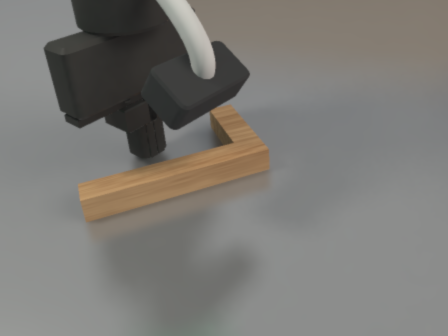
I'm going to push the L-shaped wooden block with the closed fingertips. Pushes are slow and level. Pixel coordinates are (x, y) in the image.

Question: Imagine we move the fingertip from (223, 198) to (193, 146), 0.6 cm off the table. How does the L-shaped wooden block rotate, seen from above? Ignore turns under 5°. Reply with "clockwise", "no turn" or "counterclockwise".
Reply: counterclockwise
